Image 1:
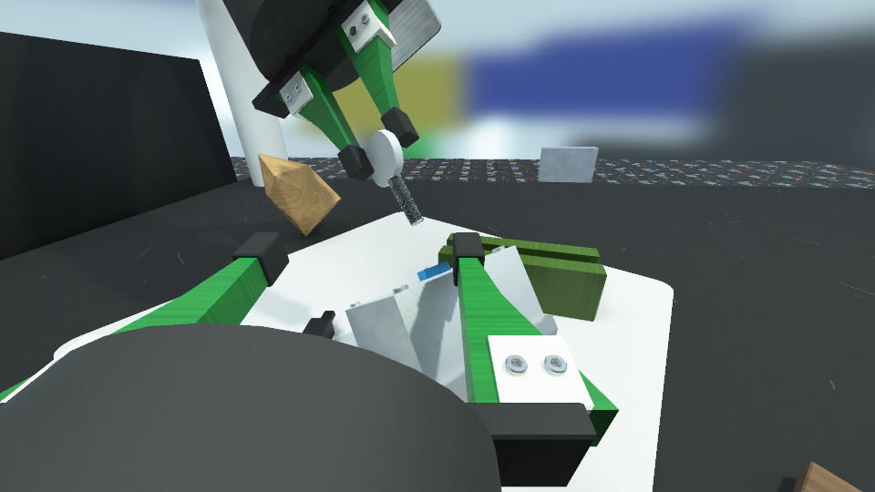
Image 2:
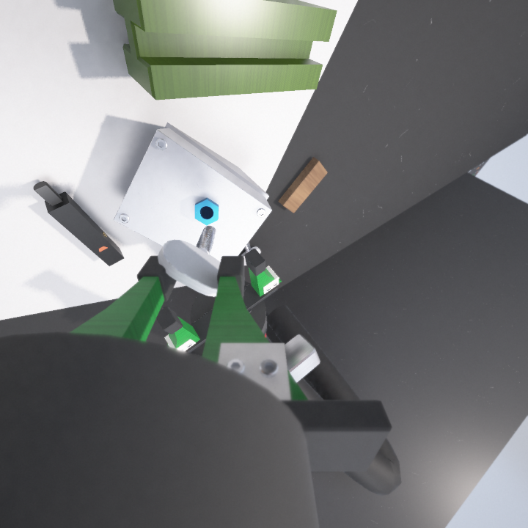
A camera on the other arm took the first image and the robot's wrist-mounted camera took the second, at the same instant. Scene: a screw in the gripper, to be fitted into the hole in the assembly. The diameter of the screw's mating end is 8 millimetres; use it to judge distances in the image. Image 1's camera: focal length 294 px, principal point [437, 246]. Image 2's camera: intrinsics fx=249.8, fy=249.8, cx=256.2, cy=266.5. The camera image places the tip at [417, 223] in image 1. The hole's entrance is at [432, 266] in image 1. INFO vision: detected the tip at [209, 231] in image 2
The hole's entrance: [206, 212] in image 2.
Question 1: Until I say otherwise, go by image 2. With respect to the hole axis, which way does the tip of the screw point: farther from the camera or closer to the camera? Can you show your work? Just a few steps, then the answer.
Tip at [209, 231]
30 mm back along its center line: [200, 257]
If it were straight, that would be at [206, 255]
The difference has a component of 3.9 px farther from the camera
At about 1.86 px/mm, that's 3.9 / 1.86 = 2.1 mm
Its rear end leans asin(2.1 / 30) = 4° that way, so its tip points closer to the camera
Answer: closer
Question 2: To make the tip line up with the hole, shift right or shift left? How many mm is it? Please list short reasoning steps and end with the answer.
Tip at [209, 231], hole at [206, 212]
Gap along the axis ≈ 23.7 mm
Pushed straight in, it lands at [211, 217]
Its miss has a component of 5.7 px right
Scale that way ≈ 1.57 px/mm
Offset = 5.7 / 1.57 = 3.6 mm
Answer: left, 3.6 mm
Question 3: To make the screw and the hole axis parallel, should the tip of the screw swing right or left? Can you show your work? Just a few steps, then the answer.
Tip at [209, 231]
30 mm back along its center line: [200, 257]
If it were straight, that would be at [206, 255]
The difference has a component of 6.3 px left
At about 2.16 px/mm, that's 6.3 / 2.16 = 2.9 mm
Its rear end leans asin(2.9 / 30) = 6° that way, so its tip points right
Answer: left
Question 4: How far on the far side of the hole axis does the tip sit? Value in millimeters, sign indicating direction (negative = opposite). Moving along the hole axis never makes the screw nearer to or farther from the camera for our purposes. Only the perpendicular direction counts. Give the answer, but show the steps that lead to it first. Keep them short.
Image 2: tip at [209, 231], hole at [206, 212]
Image 1: tip at [417, 223], hole at [432, 266]
Let g be the gap along the axis, d the offset away from image 2's camera, and s the offset to the right in image 2
s ≈ 3.7 mm
In image 2 it looks 9.8 mm out along the axis: 0.31 g + 0.95 d - 0.03 s = 9.8
In image 1 it looks 23.8 mm out along the axis: 1.0 g + 0.01 d + 0.01 s = 23.8
Solving: g = 23.7 mm, d = 2.7 mm
Answer: +2.7
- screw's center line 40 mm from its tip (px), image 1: [382, 156]
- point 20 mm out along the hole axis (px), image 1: [418, 231]
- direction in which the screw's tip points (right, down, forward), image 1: [0.47, 0.88, -0.07]
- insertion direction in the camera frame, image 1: [0.36, 0.93, -0.07]
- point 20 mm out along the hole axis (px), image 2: [204, 223]
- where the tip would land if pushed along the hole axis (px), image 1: [434, 265]
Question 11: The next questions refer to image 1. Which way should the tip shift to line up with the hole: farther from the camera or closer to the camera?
farther
